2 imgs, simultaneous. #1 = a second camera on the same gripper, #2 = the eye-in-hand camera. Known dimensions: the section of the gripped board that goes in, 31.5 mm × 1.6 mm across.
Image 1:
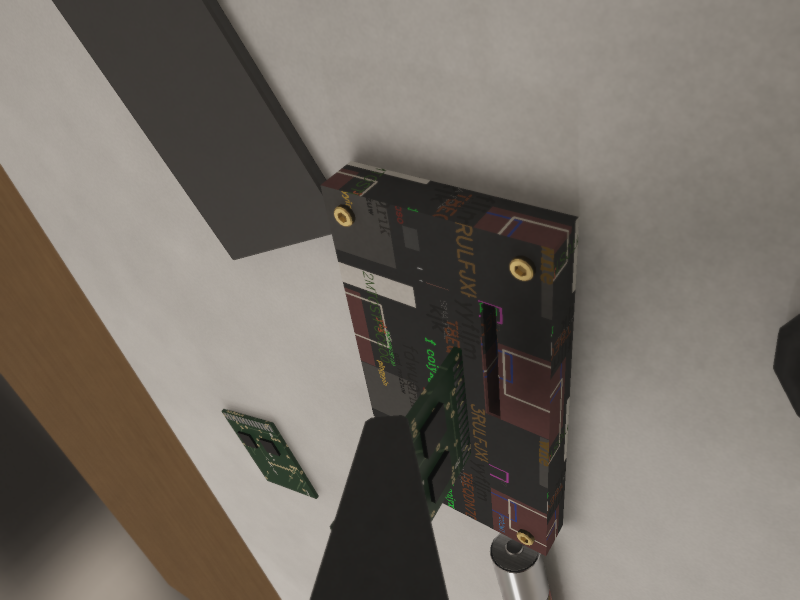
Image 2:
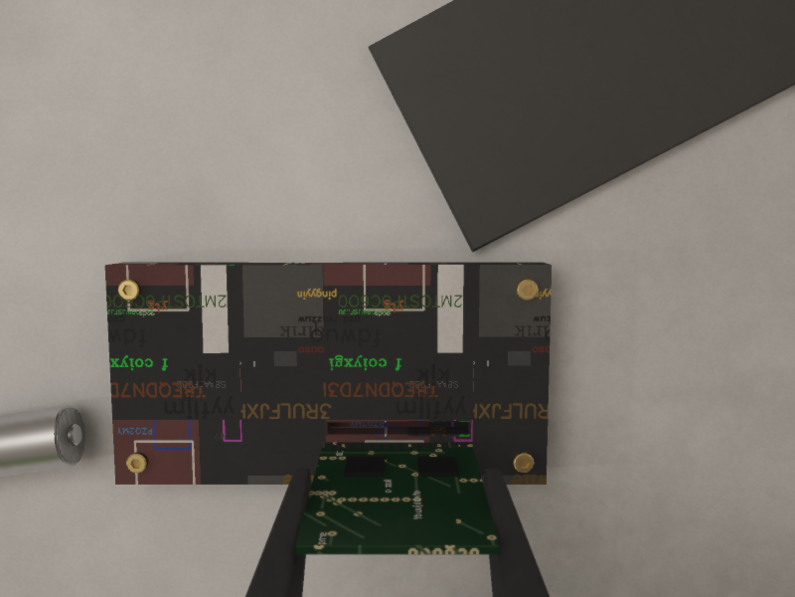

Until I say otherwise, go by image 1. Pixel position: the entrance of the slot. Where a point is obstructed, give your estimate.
[491, 364]
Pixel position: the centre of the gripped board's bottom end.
[463, 403]
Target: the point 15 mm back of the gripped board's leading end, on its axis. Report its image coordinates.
[427, 460]
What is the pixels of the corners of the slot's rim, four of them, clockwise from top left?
[481, 303], [494, 307], [499, 417], [488, 413]
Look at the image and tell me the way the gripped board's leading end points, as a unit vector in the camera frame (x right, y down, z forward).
[0.50, -0.61, 0.62]
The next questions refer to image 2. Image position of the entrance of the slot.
[398, 428]
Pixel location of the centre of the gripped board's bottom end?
[397, 445]
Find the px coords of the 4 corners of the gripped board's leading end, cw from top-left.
[323, 441], [471, 441], [471, 448], [323, 448]
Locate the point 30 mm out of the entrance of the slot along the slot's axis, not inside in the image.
[399, 477]
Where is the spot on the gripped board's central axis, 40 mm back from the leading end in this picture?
[397, 546]
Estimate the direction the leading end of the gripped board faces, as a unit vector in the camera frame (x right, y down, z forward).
[0.00, -0.19, 0.98]
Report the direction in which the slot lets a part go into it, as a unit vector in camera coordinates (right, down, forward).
[0.00, -0.11, 0.99]
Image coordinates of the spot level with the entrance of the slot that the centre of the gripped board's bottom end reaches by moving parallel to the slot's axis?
[397, 429]
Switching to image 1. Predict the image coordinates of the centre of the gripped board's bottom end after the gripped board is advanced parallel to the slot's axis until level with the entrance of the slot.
[491, 365]
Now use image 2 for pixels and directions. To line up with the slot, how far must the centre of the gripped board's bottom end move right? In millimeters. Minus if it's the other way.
+0.3
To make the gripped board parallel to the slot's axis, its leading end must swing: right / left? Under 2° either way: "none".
none
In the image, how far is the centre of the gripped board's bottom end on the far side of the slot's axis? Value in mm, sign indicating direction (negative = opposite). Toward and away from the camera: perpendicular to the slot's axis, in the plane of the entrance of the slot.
+0.1
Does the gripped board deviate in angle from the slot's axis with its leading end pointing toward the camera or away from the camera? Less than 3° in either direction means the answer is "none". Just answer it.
toward
